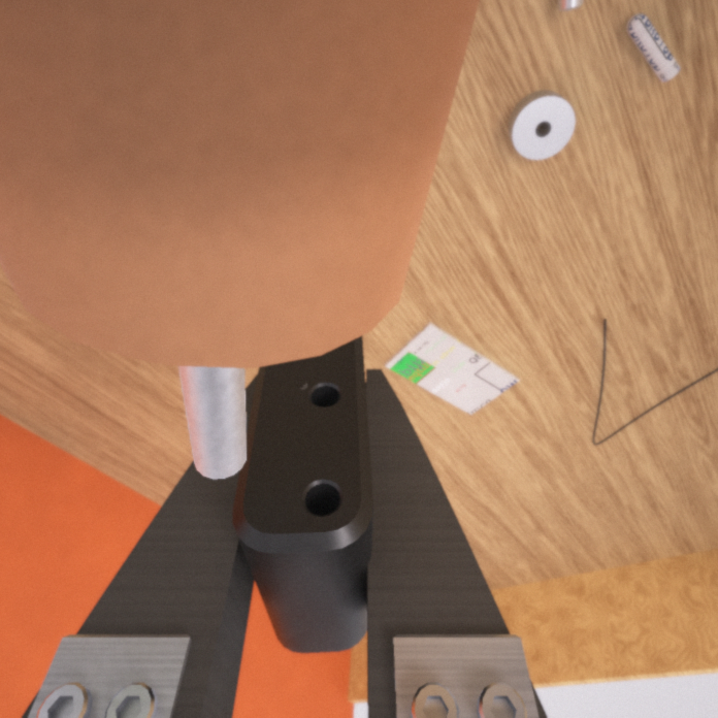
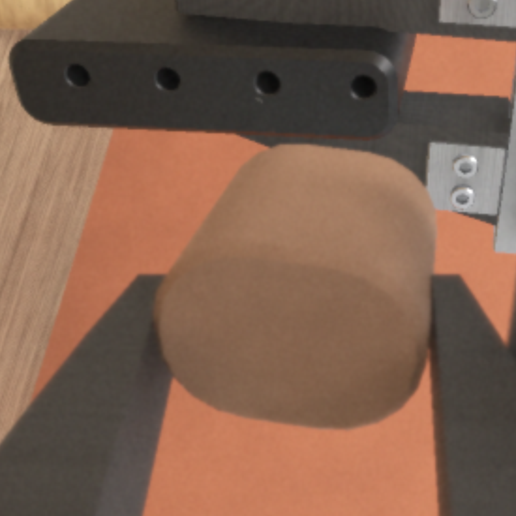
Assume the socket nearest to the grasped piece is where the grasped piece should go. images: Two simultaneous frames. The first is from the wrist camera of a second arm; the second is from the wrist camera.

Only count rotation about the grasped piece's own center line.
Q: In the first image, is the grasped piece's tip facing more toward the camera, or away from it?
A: away
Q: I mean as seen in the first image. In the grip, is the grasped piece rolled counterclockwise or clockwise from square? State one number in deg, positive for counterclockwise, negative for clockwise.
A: -6
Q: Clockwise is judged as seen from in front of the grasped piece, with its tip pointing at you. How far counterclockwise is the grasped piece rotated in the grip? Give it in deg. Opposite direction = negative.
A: 6
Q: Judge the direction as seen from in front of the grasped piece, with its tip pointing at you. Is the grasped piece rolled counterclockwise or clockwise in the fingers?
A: counterclockwise
